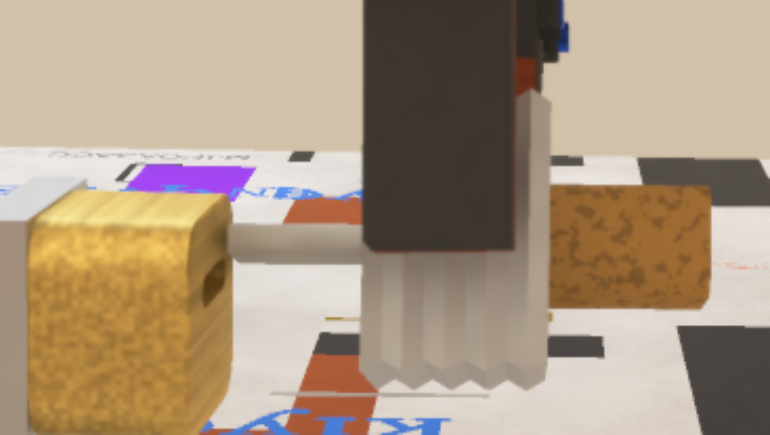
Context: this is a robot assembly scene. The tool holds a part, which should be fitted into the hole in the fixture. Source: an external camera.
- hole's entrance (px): x=214, y=281
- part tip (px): x=233, y=243
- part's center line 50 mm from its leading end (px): x=623, y=248
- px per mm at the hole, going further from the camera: 1.4
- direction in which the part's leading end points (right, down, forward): [-1.00, -0.02, -0.07]
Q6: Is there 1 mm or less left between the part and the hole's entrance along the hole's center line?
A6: yes
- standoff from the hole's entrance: 0.06 cm
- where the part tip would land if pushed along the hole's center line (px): x=229, y=243
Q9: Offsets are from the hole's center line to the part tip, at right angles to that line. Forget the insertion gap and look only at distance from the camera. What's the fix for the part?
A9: Move it toward the camera.
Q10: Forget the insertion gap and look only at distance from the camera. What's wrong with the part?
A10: Too far from the camera.
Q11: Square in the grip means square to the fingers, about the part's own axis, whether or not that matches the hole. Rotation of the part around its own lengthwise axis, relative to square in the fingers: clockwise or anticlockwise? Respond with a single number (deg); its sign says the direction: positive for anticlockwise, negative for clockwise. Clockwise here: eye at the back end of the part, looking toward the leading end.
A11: 2.0
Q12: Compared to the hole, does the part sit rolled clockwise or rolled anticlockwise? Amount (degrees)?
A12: clockwise, 17.7 deg
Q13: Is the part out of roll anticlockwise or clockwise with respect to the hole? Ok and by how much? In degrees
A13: clockwise, 17.7 deg
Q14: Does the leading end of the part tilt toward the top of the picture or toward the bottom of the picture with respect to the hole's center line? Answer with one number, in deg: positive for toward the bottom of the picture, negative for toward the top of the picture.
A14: 0.9
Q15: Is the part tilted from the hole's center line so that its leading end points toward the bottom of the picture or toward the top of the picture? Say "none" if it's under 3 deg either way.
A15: none
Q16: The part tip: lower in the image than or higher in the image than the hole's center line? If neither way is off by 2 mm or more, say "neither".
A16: higher
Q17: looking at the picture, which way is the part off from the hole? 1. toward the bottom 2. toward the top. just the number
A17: 2
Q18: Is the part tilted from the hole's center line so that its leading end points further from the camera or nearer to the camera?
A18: nearer
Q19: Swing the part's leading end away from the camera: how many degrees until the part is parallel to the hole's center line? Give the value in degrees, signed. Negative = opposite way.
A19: 3.3
